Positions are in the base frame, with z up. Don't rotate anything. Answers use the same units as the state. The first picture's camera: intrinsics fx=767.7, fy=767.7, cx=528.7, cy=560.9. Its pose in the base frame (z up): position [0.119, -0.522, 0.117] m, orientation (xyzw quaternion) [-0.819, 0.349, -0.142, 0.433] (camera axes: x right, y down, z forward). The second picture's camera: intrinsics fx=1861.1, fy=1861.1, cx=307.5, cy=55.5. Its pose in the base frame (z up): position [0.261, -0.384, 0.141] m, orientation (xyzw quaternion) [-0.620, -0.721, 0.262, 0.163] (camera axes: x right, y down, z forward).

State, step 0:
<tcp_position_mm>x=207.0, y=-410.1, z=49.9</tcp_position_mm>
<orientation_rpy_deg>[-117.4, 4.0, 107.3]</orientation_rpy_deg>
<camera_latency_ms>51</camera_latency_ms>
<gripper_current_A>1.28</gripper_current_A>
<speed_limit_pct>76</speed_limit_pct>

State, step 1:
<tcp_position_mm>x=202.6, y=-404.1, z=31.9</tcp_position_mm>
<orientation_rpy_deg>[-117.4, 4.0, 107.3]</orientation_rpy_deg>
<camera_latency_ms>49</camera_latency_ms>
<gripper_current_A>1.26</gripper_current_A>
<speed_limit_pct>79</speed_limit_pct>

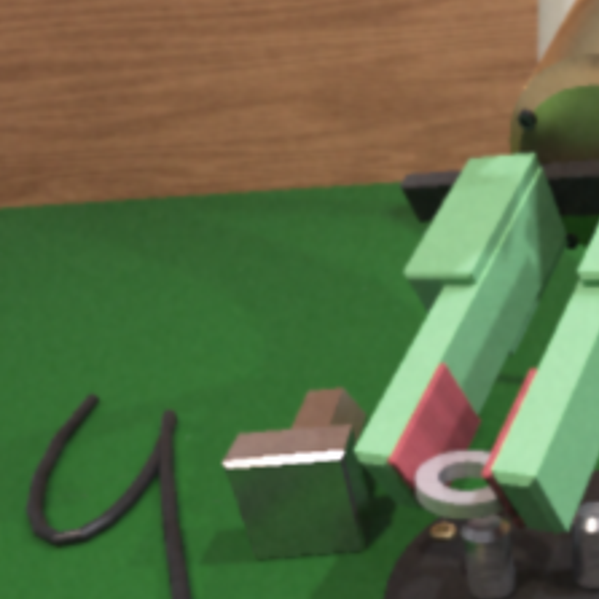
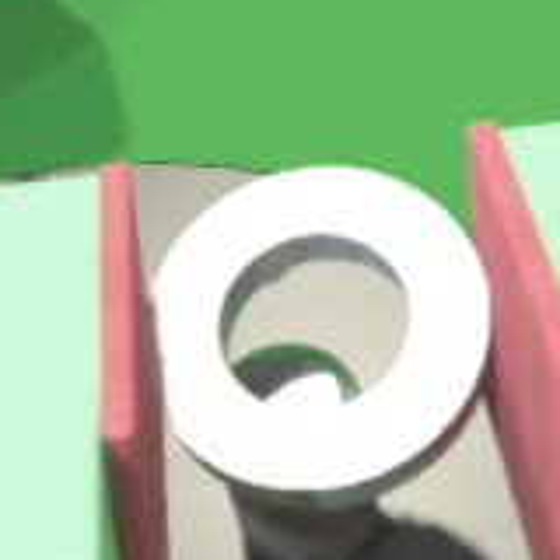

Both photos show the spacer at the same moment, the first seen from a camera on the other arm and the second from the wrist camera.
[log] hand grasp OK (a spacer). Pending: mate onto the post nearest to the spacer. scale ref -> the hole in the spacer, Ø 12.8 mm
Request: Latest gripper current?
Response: 1.26 A
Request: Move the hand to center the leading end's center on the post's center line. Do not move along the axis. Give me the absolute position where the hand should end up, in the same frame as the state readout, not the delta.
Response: x=203.7, y=-407.4, z=31.9
